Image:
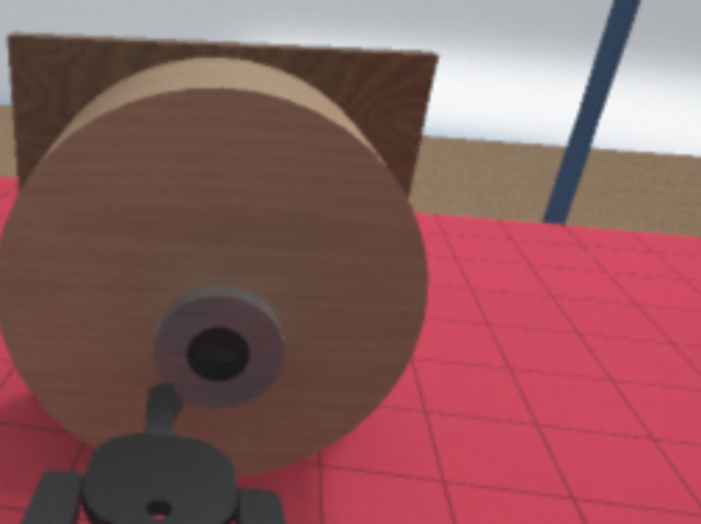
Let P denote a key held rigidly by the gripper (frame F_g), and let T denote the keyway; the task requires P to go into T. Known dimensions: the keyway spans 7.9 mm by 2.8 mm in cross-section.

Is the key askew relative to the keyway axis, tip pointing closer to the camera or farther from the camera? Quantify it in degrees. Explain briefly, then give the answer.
Tip at (166, 387)
30 mm back along its center line: (160, 484)
If it were straight, that would be at (156, 490)
The difference has a component of 6.1 px closer to the camera
At about 4.74 px/mm, that's 6.1 / 4.74 = 1.3 mm
Its rear end leans asin(1.3 / 30) = 2° that way, so its tip points farther from the camera
So: 2° farther
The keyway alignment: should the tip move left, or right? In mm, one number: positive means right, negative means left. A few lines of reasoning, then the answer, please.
Tip at (166, 387), keyway at (218, 354)
Gap along the axis ≈ 9.1 mm
Pushed straight in, it lands at (169, 363)
Its miss has a component of 48.8 px left
Scale that way ≈ 4.81 px/mm
Offset = 48.8 / 4.81 = 10.1 mm
So: +10.1
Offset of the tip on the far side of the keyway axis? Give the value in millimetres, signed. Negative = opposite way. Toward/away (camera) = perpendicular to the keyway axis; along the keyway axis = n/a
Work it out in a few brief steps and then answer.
Tip at (166, 387), keyway at (218, 354)
Gap along the axis ≈ 9.1 mm
Pushed straight in, it lands at (169, 363)
Its miss has a component of 10.5 px farther from the camera
Scale that way ≈ 4.11 px/mm
Offset = 10.5 / 4.11 = 2.6 mm
So: +2.6
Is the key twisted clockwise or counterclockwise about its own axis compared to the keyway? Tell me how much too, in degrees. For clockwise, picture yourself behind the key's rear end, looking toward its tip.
2° clockwise
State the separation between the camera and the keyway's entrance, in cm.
14.5 cm
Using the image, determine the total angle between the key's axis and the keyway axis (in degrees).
3
